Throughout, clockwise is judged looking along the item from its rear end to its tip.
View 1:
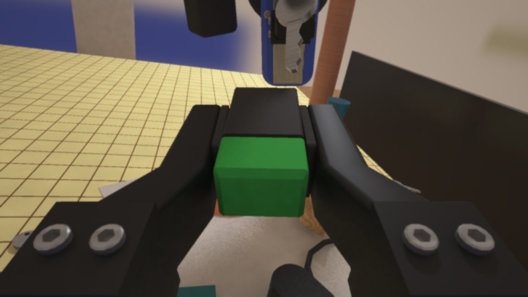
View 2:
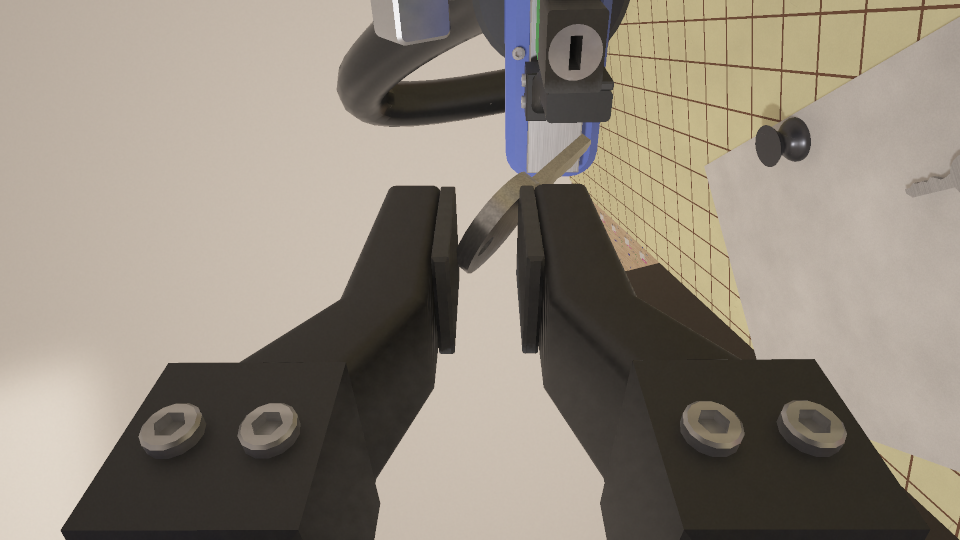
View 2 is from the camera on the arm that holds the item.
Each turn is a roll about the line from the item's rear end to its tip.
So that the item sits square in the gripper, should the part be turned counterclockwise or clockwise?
counterclockwise
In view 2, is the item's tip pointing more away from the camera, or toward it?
away
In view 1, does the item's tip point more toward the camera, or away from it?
toward
